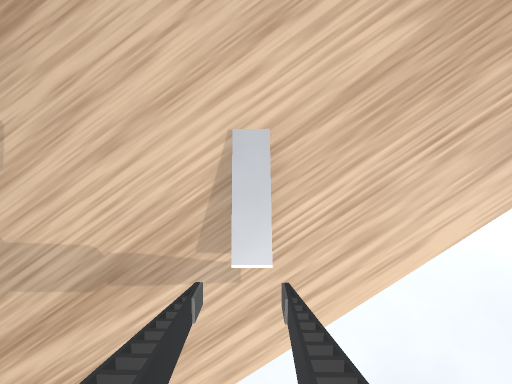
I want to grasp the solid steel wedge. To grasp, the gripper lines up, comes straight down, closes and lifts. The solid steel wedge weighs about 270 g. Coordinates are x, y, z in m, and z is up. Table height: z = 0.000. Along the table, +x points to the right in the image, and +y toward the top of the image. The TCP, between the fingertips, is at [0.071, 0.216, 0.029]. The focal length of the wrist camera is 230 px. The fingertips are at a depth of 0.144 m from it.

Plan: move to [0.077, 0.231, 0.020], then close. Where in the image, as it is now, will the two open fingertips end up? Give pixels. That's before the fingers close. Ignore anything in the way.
[215, 263] and [289, 264]

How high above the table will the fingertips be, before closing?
0.020 m

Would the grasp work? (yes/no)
yes

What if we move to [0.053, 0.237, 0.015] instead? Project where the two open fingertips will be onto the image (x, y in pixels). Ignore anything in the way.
[181, 253] and [253, 253]

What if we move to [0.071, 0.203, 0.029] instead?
[203, 313] and [281, 314]

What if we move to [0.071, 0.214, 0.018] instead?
[206, 287] and [279, 288]

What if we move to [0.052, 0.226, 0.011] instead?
[181, 266] and [251, 267]
